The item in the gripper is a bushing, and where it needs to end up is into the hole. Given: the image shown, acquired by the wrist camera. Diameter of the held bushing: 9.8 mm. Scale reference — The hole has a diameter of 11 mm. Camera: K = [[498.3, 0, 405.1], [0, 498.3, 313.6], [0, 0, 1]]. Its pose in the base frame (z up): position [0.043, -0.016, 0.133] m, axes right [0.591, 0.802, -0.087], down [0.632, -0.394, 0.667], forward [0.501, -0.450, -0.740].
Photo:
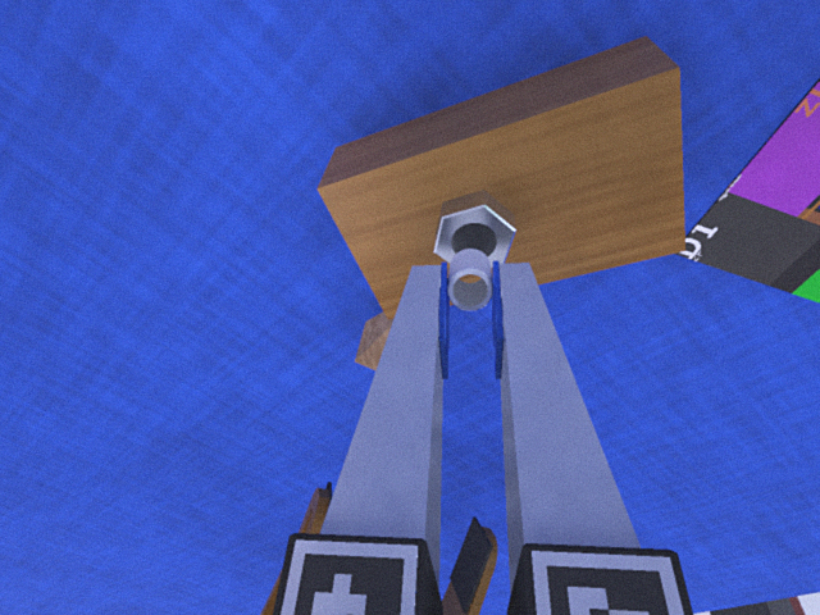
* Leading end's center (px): x=470, y=268
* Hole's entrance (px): x=473, y=242
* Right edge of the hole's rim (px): x=497, y=241
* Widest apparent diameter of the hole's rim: 46 px
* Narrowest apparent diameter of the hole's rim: 38 px
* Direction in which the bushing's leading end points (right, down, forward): [0.12, -0.42, 0.90]
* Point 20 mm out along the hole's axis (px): x=475, y=295
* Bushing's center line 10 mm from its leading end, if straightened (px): x=470, y=295
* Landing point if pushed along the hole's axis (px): x=469, y=256
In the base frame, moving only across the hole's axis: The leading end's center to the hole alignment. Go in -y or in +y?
+y
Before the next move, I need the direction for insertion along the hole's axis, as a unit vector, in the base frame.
[0.00, 0.00, -1.00]
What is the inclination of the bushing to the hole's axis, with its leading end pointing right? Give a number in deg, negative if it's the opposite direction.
0
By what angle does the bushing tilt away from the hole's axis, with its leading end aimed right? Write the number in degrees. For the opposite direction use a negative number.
0
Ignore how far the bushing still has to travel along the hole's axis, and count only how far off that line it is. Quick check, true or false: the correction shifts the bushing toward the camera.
True
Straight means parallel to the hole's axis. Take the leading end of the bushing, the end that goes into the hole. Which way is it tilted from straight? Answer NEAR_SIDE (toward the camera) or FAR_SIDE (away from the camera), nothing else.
FAR_SIDE
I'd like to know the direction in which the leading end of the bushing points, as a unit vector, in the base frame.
[0.26, -0.15, -0.96]
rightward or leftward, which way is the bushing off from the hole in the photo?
leftward
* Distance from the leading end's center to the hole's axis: 4 mm
